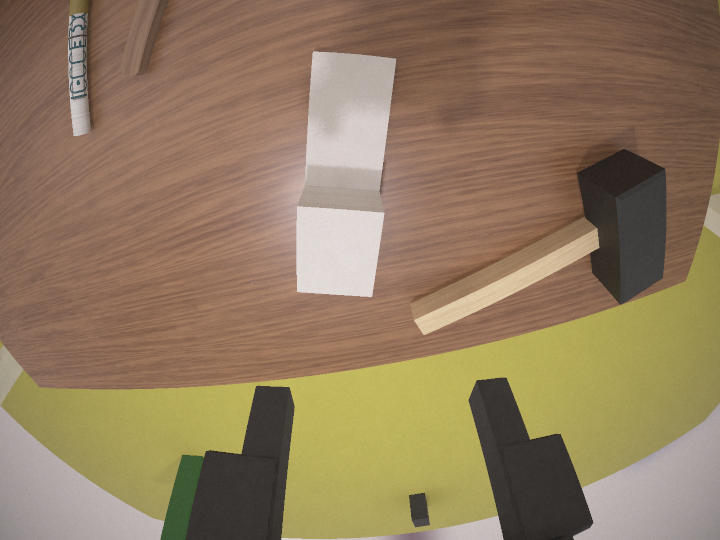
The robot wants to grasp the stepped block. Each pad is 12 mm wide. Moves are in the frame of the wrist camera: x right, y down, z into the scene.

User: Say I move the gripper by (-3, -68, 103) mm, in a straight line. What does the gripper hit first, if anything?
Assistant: The stepped block
